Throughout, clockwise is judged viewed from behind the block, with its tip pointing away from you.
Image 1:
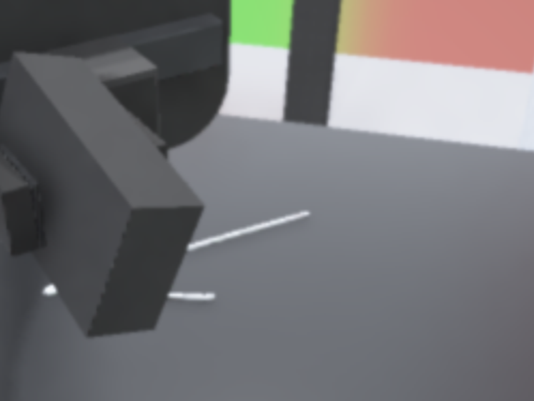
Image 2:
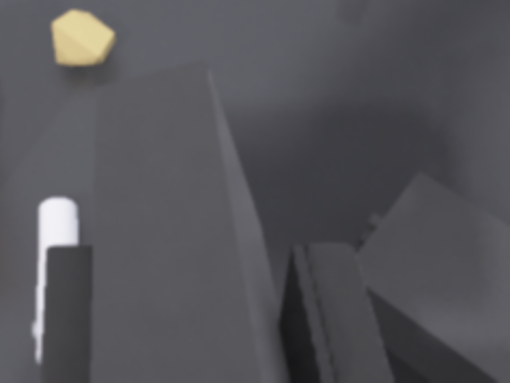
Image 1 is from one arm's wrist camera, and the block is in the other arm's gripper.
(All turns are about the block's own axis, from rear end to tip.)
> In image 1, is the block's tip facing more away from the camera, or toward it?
toward

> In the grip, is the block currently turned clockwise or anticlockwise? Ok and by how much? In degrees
18° anticlockwise
